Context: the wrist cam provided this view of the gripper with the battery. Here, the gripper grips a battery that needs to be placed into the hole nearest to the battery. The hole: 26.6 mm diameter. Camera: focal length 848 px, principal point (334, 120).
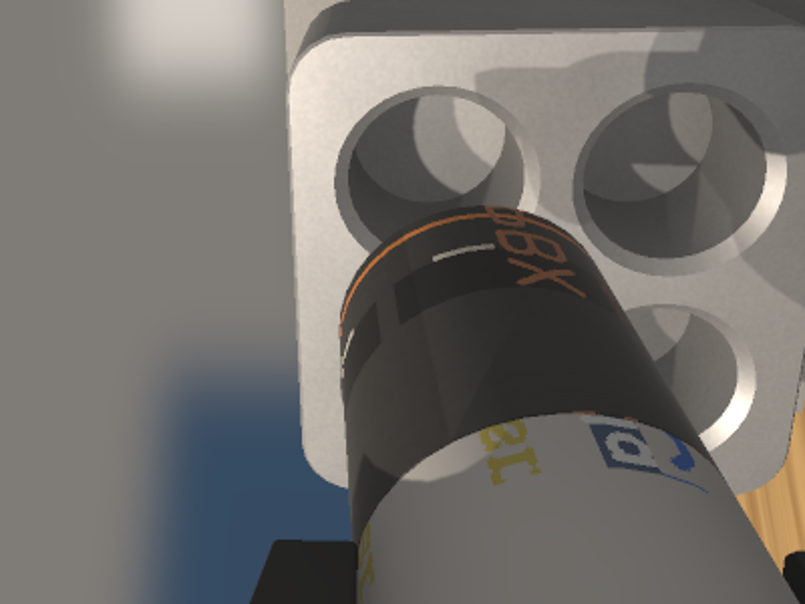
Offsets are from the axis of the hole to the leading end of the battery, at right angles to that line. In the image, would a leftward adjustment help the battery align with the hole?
Yes
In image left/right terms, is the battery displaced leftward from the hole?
No
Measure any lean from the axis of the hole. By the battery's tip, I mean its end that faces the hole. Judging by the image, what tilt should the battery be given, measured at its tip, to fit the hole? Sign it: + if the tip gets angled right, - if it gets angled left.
4°
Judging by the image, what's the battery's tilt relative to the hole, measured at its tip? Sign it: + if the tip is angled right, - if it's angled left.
-4°
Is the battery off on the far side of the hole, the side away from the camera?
No
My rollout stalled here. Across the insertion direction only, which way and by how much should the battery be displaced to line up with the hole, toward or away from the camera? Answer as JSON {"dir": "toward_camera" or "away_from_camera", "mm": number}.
{"dir": "away_from_camera", "mm": 3.9}
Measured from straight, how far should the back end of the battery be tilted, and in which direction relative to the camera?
5°, toward the camera
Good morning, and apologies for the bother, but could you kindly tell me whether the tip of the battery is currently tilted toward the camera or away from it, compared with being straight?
Toward
